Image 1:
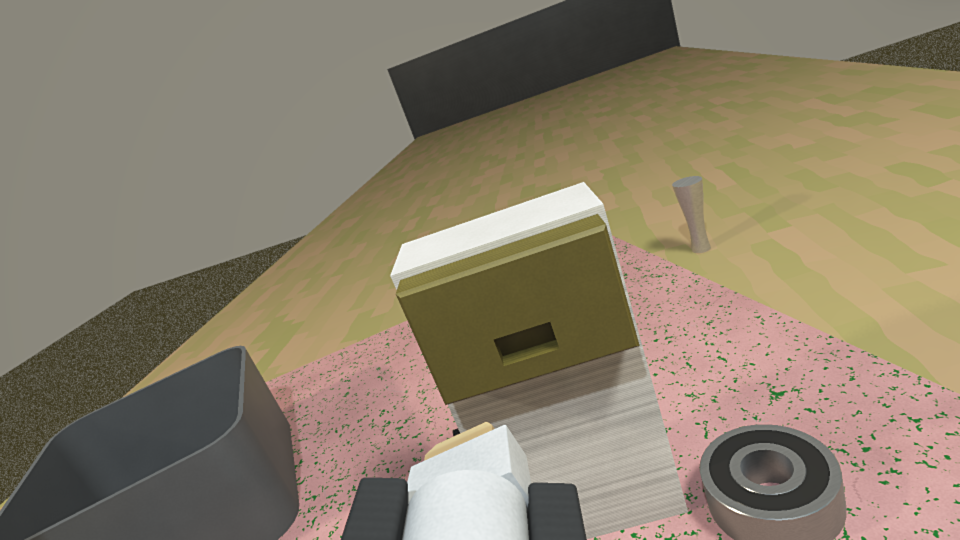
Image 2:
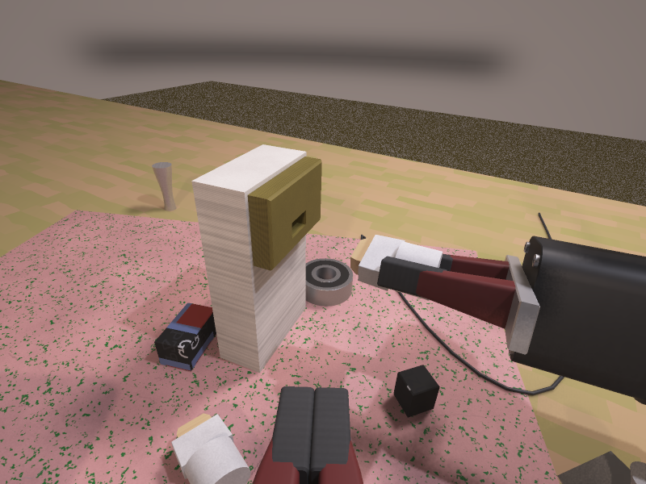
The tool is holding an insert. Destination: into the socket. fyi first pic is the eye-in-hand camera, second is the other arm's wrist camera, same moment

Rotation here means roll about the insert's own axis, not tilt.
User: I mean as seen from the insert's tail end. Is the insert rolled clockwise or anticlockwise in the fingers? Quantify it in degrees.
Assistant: anticlockwise, 30.2°
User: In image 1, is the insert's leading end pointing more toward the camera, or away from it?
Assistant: away
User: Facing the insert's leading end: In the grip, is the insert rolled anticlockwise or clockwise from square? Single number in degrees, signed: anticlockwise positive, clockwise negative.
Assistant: -30.2
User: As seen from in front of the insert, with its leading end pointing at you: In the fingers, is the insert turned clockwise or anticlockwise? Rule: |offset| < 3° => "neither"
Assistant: clockwise
